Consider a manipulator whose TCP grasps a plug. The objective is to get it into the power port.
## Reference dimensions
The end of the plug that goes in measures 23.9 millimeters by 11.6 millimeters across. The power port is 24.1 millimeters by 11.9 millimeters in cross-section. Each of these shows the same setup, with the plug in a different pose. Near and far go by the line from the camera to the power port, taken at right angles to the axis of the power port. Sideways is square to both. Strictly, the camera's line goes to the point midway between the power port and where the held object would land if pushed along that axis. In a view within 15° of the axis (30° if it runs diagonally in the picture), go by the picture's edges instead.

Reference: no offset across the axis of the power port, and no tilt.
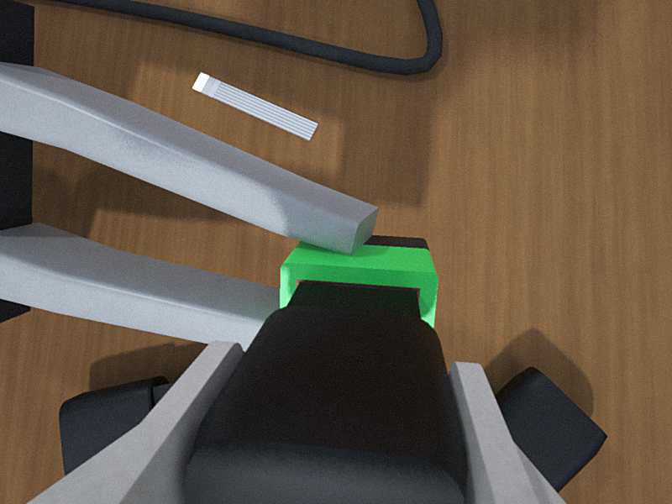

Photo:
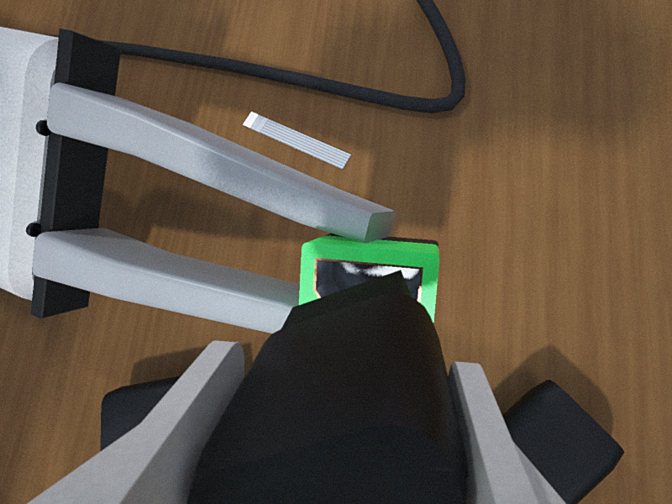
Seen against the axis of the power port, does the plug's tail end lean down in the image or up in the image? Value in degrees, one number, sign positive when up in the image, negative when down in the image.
-7.8

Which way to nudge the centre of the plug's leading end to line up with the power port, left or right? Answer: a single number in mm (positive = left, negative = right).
0

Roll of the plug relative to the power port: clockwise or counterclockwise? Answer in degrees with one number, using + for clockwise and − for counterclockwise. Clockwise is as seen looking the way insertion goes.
-24.4

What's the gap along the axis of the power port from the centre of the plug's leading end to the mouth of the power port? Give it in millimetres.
Can't tell exactly when looking along the axis: about 8 to 20 mm. A look from the side would help.

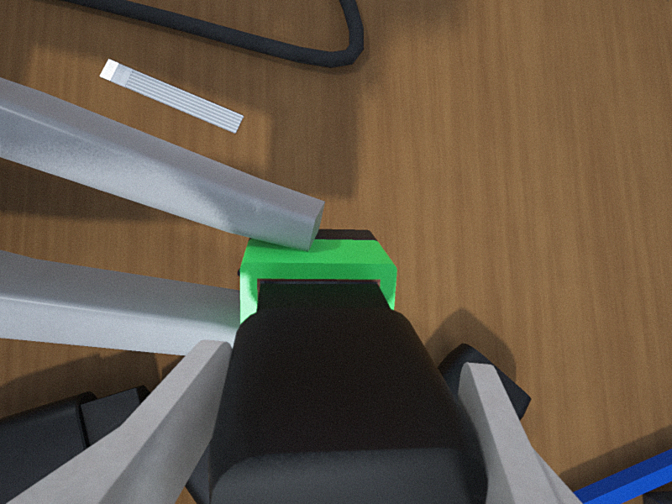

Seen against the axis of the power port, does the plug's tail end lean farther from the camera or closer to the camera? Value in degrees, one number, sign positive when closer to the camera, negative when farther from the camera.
0.0

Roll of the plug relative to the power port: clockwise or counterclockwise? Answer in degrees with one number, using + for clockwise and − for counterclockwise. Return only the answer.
-0.2
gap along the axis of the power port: 1 mm

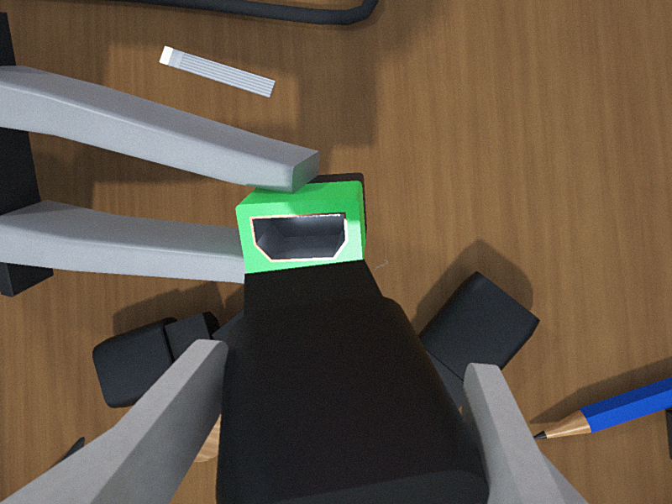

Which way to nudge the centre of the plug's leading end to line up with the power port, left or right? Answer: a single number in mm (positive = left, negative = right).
6

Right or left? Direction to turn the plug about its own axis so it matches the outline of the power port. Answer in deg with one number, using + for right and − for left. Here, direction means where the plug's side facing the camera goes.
-1.7
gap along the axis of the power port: 29 mm

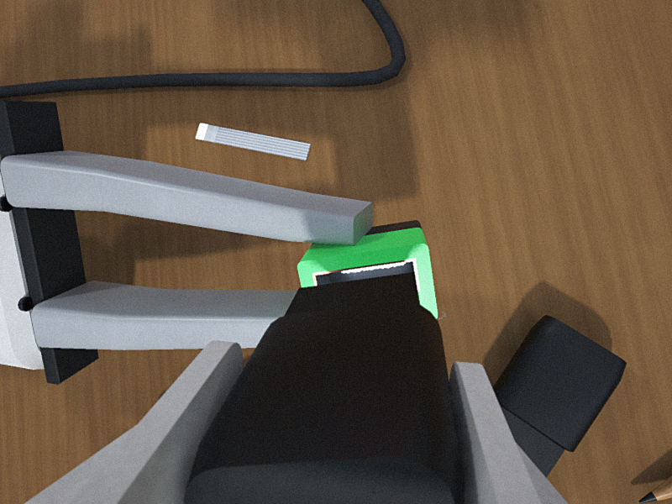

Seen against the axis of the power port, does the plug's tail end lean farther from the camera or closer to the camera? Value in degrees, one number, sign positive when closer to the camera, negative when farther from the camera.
-4.3

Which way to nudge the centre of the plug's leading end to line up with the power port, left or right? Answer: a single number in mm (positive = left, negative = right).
-1

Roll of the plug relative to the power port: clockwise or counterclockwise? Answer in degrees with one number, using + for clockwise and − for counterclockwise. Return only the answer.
-0.6
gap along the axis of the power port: 18 mm

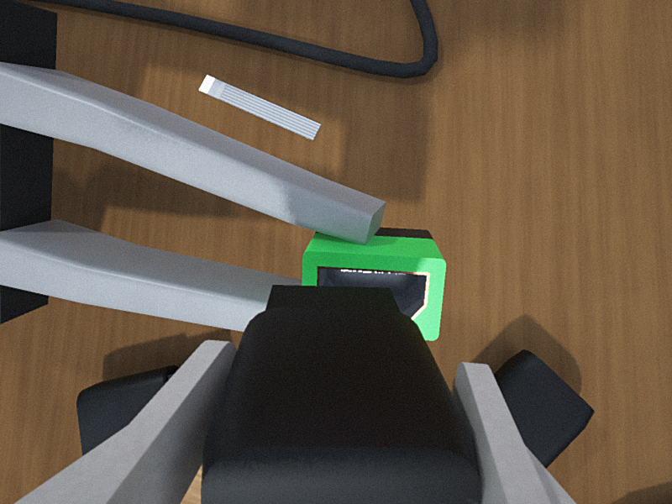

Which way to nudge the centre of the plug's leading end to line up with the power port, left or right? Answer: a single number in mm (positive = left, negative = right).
-8

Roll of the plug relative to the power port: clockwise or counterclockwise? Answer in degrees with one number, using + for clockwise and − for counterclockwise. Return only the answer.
0.0
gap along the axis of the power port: 11 mm
